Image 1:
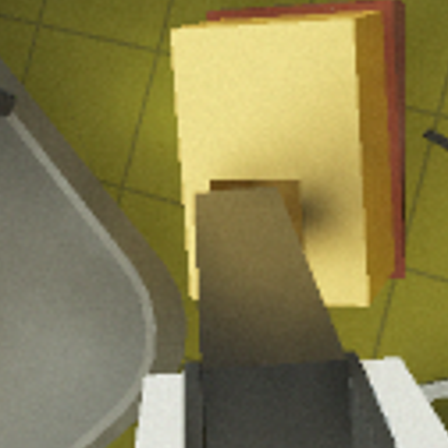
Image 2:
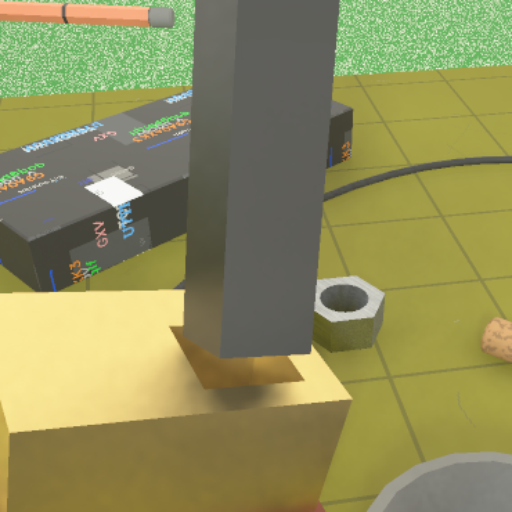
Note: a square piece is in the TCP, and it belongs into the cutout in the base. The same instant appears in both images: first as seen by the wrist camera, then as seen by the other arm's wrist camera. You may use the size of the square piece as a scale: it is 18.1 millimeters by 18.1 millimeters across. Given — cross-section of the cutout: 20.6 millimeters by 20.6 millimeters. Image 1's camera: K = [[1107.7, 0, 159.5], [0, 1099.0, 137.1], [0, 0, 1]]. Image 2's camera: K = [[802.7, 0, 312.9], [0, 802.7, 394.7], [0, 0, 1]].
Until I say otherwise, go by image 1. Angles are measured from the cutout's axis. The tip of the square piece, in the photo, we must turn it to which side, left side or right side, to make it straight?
right
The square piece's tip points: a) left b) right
a
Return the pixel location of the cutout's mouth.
(257, 226)
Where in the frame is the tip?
(238, 229)
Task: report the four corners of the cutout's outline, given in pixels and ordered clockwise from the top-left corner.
(209, 180), (299, 180), (305, 272), (216, 269)
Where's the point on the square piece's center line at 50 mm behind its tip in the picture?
(252, 299)
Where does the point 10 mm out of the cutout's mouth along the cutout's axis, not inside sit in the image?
(242, 237)
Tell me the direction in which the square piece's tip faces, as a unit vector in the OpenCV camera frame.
[0.02, -0.16, 0.99]
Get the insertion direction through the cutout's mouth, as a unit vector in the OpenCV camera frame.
[0.38, -0.16, 0.91]
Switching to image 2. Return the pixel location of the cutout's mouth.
(236, 353)
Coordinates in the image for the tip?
(245, 344)
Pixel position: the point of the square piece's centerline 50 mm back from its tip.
(262, 59)
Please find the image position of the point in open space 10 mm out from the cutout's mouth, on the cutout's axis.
(246, 309)
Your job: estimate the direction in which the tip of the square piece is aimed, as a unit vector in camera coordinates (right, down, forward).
[-0.08, 0.96, 0.27]
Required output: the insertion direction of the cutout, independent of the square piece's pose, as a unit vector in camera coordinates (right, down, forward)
[-0.24, 0.79, 0.56]
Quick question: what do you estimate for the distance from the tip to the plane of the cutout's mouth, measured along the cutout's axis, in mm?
4.0 mm
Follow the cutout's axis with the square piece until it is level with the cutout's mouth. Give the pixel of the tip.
(241, 362)
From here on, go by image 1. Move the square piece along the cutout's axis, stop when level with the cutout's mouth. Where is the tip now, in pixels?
(243, 225)
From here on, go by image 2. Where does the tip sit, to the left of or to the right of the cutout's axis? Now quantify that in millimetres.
right, 1.4 mm
